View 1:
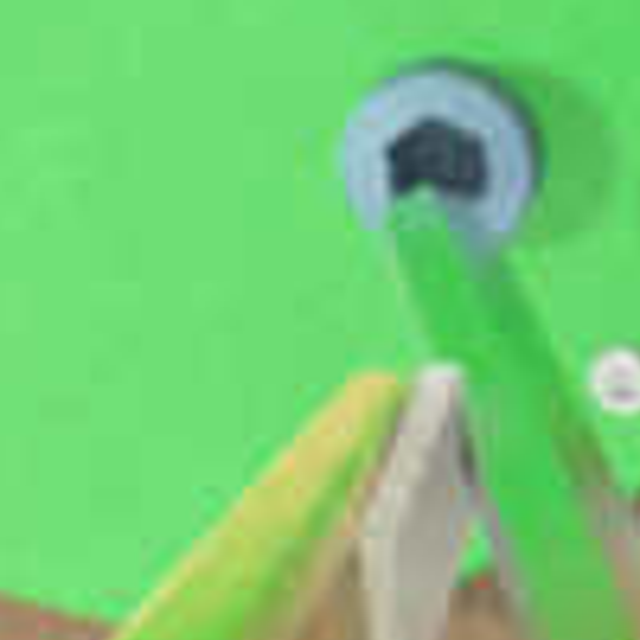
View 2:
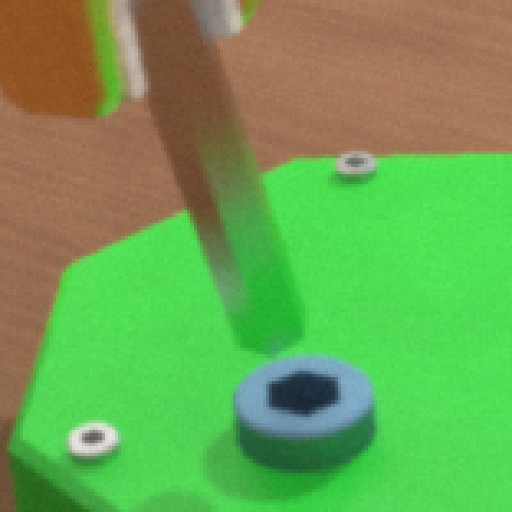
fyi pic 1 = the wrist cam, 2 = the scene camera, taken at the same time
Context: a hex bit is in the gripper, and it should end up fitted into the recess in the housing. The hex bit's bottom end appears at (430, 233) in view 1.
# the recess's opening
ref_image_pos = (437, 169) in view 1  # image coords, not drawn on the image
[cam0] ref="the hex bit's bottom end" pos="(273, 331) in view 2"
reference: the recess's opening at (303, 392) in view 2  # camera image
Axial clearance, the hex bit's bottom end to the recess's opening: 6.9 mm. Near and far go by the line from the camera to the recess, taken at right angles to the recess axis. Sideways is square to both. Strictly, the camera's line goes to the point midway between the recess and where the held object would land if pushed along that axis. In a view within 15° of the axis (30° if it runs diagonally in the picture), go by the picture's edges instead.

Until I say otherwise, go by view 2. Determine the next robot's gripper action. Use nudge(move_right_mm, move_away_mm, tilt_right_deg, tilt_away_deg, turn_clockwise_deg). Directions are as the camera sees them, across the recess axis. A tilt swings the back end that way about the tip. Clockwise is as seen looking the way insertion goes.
nudge(2.5, -1.1, 10, 14, -6)
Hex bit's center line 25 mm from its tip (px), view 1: (483, 353)
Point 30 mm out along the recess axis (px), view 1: (357, 302)
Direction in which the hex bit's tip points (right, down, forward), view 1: [-0.31, -0.35, 0.89]
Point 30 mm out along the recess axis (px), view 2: (282, 131)
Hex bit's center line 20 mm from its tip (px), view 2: (223, 191)
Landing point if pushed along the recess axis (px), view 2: (278, 388)
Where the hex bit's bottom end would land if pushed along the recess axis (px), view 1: (446, 205)
